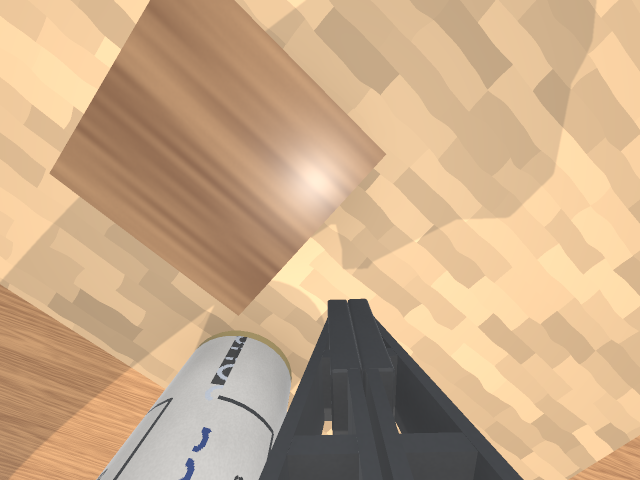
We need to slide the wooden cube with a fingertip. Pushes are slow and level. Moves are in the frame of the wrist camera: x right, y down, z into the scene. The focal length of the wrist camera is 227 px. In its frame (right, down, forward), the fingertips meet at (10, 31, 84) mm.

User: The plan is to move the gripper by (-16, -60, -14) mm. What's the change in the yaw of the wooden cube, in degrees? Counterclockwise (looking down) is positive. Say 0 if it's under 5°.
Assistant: 35

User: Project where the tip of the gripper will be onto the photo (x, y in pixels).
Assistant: (301, 146)
